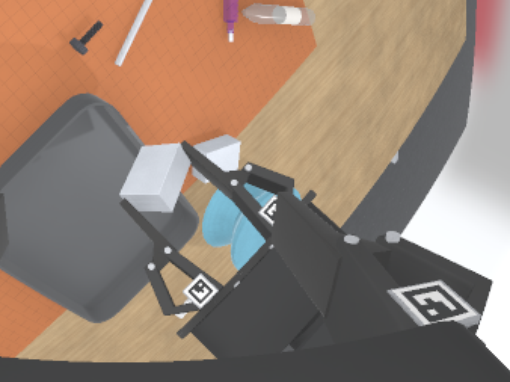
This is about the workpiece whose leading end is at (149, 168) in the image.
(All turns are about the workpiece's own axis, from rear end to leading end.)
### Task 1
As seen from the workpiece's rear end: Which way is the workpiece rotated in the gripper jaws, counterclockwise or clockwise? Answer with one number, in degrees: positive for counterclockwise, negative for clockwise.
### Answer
-30.9
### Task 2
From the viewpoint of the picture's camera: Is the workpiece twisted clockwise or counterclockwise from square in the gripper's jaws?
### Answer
counterclockwise
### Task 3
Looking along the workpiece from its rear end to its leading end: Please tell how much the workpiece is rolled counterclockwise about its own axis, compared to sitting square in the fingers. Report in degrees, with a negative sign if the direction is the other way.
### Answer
-30.9
